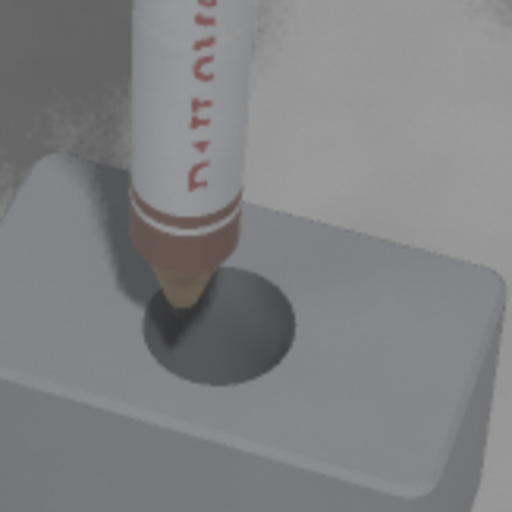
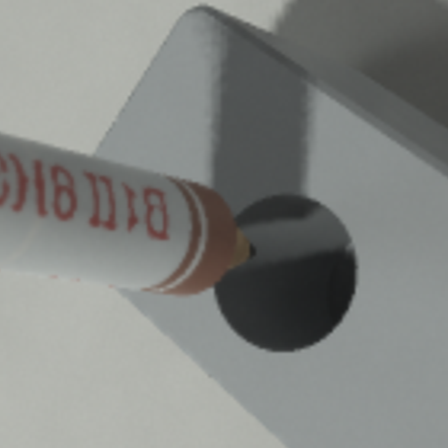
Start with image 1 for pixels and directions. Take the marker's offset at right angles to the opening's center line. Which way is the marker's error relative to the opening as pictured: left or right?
Left
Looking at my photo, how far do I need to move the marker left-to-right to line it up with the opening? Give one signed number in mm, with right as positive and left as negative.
+5.5 mm
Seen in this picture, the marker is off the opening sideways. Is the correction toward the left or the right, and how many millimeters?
Toward the right, 5.5 mm
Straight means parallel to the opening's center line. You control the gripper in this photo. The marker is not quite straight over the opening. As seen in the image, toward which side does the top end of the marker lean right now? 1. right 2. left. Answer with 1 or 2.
1
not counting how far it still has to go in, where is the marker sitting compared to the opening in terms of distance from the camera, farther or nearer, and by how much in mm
farther, 1.6 mm
